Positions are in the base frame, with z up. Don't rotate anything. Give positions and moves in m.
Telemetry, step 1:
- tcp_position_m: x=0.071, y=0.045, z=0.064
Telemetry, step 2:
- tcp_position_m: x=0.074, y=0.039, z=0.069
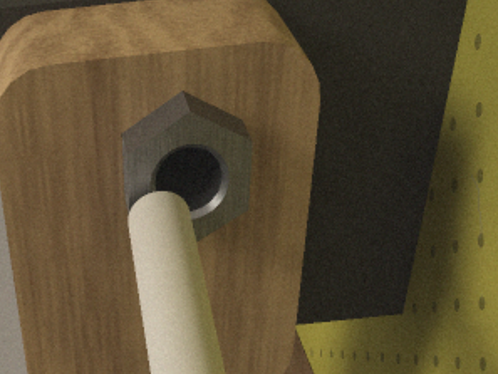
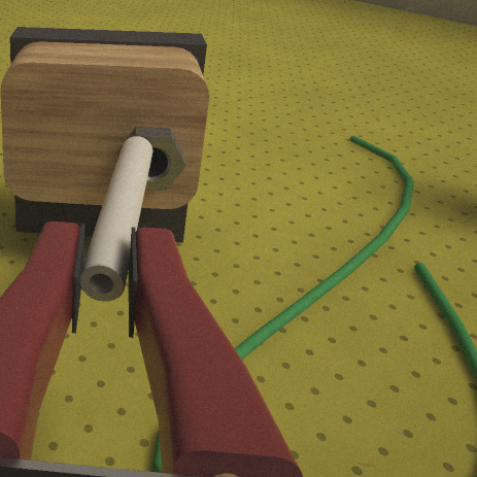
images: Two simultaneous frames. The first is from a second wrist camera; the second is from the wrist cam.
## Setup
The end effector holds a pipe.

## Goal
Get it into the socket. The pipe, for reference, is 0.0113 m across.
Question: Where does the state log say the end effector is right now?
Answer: x=0.074, y=0.039, z=0.069
